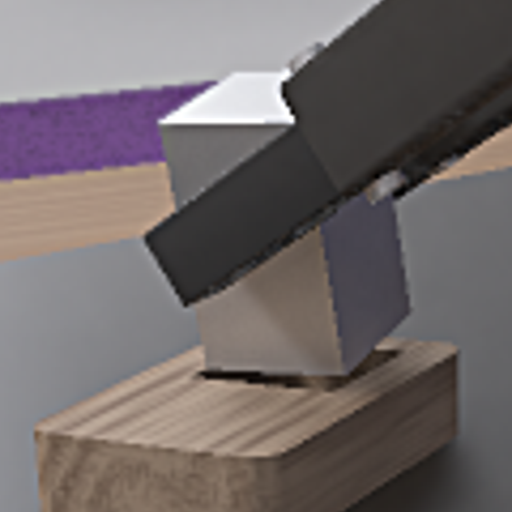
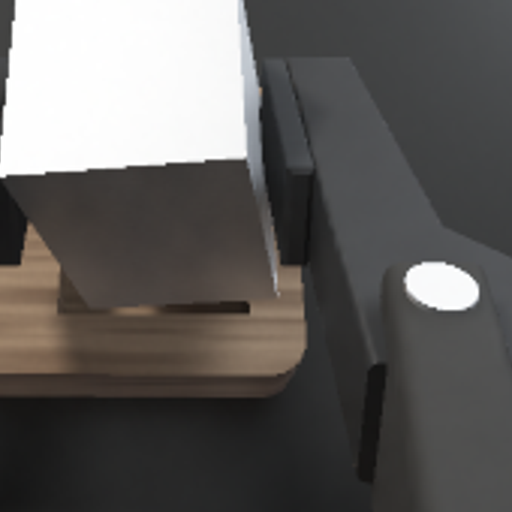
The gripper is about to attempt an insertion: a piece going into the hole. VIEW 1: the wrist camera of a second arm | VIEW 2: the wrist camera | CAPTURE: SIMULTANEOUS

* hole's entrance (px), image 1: (299, 364)

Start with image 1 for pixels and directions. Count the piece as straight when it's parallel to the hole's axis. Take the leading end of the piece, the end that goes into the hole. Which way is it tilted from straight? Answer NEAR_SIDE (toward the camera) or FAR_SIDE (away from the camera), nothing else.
FAR_SIDE

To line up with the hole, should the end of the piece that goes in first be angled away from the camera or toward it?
toward

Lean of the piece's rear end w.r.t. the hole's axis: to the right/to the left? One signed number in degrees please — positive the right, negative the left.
-7

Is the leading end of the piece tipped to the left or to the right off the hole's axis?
right
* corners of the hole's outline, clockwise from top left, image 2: (67, 136), (240, 137), (249, 315), (57, 314)
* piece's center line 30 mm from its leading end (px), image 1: (271, 120)
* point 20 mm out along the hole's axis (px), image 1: (293, 211)
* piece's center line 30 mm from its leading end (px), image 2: (129, 77)
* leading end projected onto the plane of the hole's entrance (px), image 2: (180, 221)
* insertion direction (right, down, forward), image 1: [0.04, 0.96, 0.28]

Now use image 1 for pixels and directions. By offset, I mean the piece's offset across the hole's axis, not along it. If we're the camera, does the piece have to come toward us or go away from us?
toward us

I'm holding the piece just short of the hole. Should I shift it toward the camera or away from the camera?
I should shift it toward the camera.
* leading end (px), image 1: (309, 340)
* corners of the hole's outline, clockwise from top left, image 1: (189, 377), (268, 338), (406, 351), (333, 392)
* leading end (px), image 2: (181, 213)
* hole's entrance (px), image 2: (153, 221)
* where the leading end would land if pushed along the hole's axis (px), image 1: (310, 358)
